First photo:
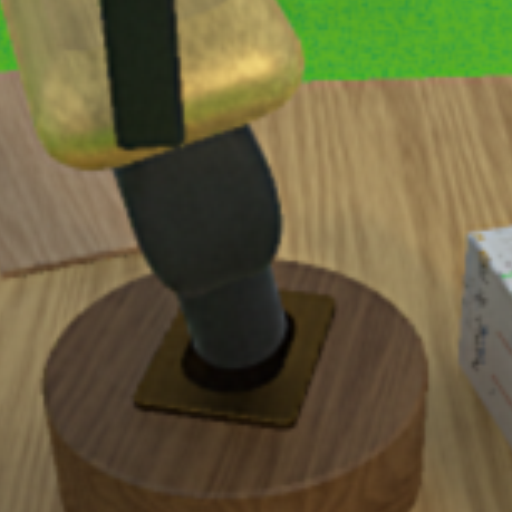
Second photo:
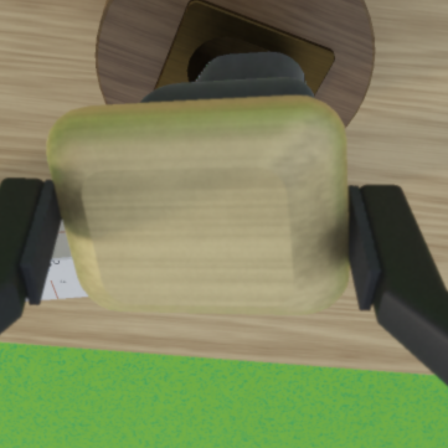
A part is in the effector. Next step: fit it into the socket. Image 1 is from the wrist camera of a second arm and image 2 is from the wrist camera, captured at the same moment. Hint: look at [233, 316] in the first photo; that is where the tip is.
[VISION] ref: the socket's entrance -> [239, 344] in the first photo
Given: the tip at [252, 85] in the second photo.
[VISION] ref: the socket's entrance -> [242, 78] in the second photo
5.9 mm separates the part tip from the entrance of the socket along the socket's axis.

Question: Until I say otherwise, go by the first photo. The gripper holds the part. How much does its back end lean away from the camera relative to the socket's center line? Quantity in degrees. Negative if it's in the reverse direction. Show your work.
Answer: If it were straight, the part would be seen about 54° from end-on
It's seen about 43° from end-on
Its back end leans 54 - 43 = 11° towards the camera, so its tip points away from the camera
Answer: -11
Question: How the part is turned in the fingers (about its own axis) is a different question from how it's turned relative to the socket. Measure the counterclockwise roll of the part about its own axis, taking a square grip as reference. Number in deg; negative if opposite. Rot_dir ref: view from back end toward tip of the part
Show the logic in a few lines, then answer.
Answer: Across its tip, its midline runs from [191, 331] to [275, 301]
Square in the fingers, that would run from [190, 326] to [276, 305]
So it's rolled about 8° counterclockwise
Answer: 8
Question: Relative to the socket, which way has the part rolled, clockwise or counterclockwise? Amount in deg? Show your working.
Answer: Across its tip, its midline runs from [191, 331] to [275, 301]
Matched to the socket, that would run from [191, 314] to [276, 318]
So it's rolled about 30° counterclockwise
Answer: 30 degrees counterclockwise
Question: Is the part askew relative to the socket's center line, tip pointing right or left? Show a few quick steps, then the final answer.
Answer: Tip at [233, 316]
30 mm back along its center line: [203, 218]
If it were straight, that would be at [226, 197]
The difference has a component of 24.6 px left
At about 4.93 px/mm, that's 24.6 / 4.93 = 5.0 mm
Its back end leans asin(5.0 / 30) = 10° that way, so its tip points right
Answer: Right
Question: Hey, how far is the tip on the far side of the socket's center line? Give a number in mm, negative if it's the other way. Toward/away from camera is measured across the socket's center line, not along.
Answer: 2.7
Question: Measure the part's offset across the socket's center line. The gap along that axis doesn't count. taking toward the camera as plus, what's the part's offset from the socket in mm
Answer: -2.7 mm
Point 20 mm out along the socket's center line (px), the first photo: [235, 269]
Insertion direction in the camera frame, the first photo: [0.01, 0.82, 0.57]
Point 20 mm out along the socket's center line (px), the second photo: [244, 114]
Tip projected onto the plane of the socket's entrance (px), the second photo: [251, 75]
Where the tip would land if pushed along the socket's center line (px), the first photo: [234, 337]
